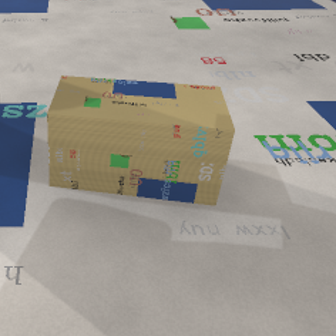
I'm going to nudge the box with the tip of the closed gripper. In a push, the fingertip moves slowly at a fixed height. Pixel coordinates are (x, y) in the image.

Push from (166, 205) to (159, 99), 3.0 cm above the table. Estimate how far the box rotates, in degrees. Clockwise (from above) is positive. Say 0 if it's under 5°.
-41

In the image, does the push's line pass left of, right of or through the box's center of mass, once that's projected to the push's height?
Right of it
